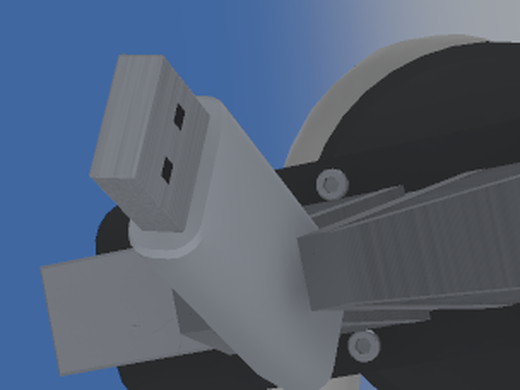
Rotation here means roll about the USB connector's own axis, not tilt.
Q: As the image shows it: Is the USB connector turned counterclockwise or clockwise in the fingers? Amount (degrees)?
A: 14° clockwise

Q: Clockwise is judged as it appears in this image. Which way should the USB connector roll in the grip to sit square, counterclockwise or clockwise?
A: Counterclockwise
